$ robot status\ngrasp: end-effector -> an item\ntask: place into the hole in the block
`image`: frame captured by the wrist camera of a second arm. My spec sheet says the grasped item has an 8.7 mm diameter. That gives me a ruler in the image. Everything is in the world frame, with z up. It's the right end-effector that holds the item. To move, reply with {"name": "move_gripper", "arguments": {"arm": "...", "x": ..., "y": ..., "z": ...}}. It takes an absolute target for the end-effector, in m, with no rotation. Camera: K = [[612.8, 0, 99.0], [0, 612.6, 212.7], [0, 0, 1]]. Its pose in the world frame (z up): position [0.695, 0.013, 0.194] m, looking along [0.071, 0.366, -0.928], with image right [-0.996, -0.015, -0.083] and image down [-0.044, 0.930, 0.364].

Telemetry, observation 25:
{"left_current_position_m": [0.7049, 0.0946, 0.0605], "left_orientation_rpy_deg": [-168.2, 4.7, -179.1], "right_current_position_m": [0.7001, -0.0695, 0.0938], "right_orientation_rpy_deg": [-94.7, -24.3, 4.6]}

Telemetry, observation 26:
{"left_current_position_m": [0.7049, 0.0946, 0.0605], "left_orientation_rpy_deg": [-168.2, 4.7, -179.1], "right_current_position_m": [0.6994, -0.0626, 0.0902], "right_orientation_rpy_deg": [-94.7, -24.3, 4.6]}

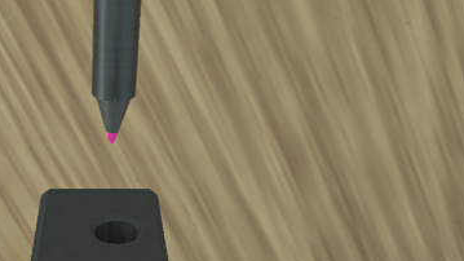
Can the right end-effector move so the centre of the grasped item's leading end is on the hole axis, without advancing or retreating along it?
{"name": "move_gripper", "arguments": {"arm": "right", "x": 0.6980, "y": -0.0621, "z": 0.0932}}
